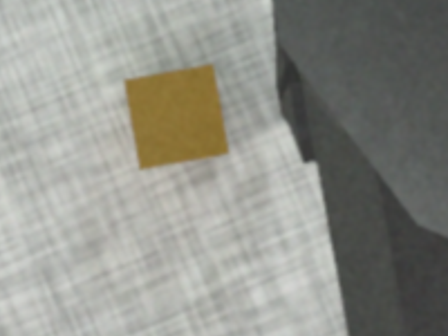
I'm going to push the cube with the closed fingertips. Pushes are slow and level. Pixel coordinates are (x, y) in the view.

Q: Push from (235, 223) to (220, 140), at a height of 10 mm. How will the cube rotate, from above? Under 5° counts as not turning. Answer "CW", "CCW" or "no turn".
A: CCW

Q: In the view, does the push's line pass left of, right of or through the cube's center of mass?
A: Right of it

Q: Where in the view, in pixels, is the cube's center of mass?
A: (175, 119)

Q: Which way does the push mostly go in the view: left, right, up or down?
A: up
